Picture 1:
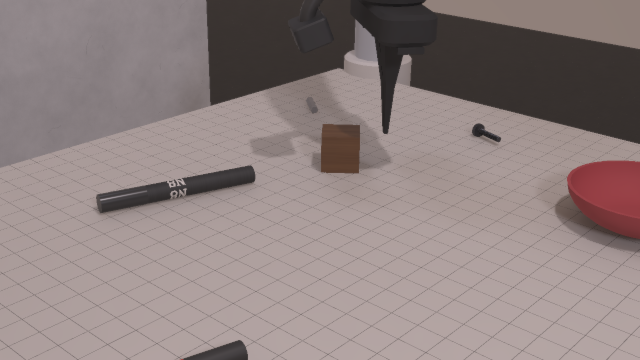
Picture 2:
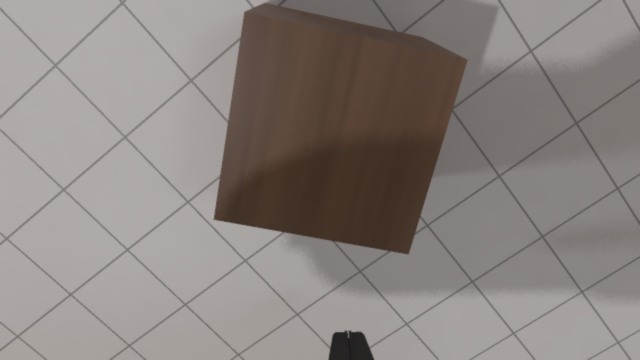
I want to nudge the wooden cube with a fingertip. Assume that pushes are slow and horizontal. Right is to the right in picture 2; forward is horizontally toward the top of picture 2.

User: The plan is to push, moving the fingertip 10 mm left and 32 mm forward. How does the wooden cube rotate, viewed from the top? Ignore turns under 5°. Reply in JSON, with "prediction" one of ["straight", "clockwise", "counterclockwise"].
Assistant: {"prediction": "clockwise"}

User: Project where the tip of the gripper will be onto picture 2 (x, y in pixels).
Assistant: (298, 198)

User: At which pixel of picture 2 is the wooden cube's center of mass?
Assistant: (330, 117)

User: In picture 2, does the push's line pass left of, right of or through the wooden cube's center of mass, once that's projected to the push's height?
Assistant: Left of it
